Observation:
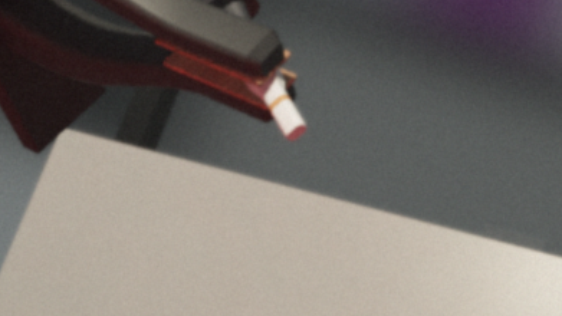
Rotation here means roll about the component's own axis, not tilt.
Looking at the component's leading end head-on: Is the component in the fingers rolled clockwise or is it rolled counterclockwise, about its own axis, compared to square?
Counterclockwise
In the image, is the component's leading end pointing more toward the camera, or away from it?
Toward
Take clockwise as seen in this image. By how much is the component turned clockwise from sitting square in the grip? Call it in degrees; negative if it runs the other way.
-26
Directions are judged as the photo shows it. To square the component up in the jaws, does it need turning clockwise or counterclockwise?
Clockwise
